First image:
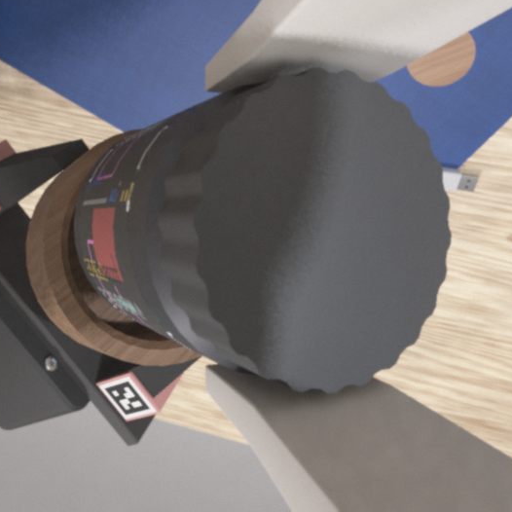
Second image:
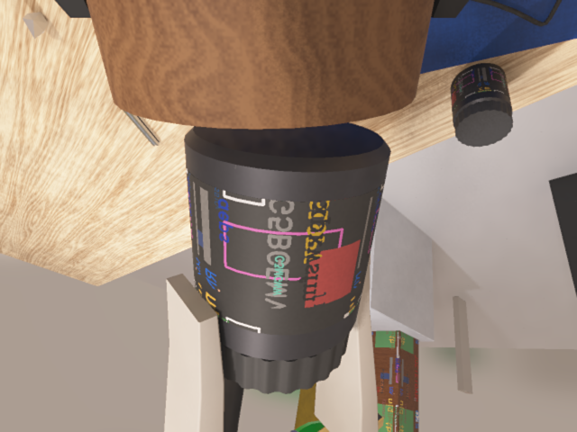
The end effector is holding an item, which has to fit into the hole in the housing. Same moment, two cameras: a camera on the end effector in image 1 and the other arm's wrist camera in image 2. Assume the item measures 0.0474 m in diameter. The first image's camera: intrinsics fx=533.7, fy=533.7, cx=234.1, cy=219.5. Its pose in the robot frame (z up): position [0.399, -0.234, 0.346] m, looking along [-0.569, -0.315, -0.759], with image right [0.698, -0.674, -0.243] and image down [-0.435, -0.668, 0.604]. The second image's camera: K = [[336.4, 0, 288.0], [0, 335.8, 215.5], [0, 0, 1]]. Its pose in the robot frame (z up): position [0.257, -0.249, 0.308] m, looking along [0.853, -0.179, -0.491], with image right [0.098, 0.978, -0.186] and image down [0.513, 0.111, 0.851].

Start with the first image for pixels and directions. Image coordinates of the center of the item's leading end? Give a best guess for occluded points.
(171, 225)
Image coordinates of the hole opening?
(166, 244)
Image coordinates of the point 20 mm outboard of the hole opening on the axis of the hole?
(201, 238)
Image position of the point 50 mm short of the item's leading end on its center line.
(288, 228)
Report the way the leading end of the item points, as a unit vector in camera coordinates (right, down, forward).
[-0.48, 0.00, 0.88]
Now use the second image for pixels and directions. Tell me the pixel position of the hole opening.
(267, 86)
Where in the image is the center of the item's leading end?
(289, 129)
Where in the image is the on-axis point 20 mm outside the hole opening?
(269, 170)
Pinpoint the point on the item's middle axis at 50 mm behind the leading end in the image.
(278, 297)
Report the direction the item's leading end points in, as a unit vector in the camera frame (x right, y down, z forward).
[0.06, -0.89, -0.45]
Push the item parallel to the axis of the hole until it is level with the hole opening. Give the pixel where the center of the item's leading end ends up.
(289, 86)
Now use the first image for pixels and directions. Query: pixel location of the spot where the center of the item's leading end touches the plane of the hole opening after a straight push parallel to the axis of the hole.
(156, 229)
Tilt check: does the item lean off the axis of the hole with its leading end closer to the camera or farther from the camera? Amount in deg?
farther, 3°
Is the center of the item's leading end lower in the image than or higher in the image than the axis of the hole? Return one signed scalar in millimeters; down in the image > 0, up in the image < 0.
-4.3
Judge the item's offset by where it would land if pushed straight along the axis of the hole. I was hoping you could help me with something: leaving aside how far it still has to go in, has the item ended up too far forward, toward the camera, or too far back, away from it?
forward
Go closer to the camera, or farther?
Farther.
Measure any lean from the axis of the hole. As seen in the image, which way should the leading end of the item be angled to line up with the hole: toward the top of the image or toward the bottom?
bottom
